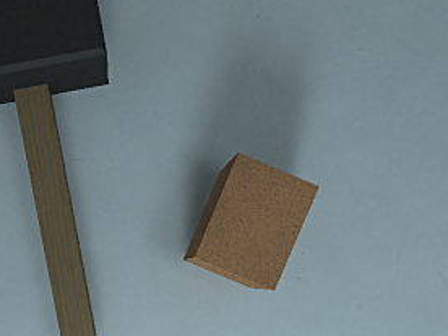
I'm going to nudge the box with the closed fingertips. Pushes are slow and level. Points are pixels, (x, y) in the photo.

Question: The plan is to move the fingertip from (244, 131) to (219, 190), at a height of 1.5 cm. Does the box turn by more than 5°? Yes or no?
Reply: Yes
